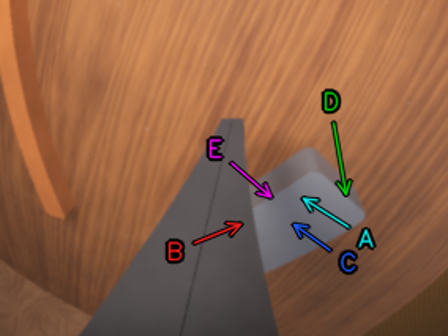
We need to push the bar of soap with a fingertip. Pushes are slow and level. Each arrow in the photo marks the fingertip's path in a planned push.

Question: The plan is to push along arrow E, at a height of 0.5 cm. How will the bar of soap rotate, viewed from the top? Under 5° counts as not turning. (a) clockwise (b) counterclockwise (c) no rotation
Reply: c
